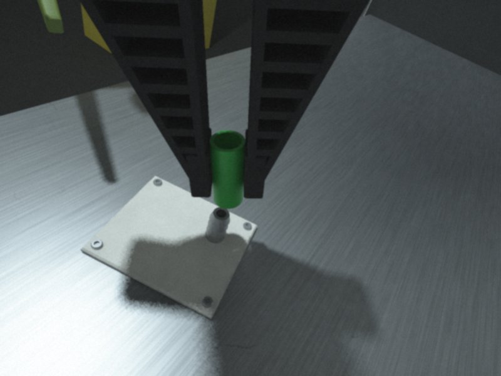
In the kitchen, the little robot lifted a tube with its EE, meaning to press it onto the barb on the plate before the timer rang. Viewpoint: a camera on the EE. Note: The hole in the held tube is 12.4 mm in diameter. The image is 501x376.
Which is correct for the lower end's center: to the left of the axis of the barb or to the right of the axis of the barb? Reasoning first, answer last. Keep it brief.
Lower end at (228, 197), barb at (221, 213)
Gap along the axis ≈ 11.9 mm
Pushed straight on, it lands at (224, 211)
Its miss has a component of 2.1 px to the right
Scale that way ≈ 1.8 px/mm
Offset = 2.1 / 1.8 = 1.2 mm
Answer: right

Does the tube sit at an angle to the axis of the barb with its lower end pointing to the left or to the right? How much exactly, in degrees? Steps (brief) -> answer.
Lower end at (228, 197)
30 mm back along its center line: (227, 154)
If it were straight, that would be at (241, 155)
The difference has a component of 13.4 px to the left
At about 2.17 px/mm, that's 13.4 / 2.17 = 6.2 mm
Its upper end leans asin(6.2 / 30) = 12° that way, so its lower end points to the right
Answer: 12 degrees right

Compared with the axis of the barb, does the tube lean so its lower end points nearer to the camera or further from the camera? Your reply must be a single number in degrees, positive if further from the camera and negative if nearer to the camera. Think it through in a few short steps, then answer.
Lower end at (228, 197)
30 mm back along its center line: (227, 154)
If it were straight, that would be at (241, 155)
The difference has a component of 1.8 px nearer to the camera
At about 1.36 px/mm, that's 1.8 / 1.36 = 1.3 mm
Its upper end leans asin(1.3 / 30) = 2° that way, so its lower end points further from the camera
Answer: 2
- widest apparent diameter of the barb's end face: 17 px
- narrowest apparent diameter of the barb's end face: 13 px
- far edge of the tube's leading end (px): (231, 187)
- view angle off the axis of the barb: 40 degrees
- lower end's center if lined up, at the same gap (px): (225, 199)
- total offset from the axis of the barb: 2.0 mm
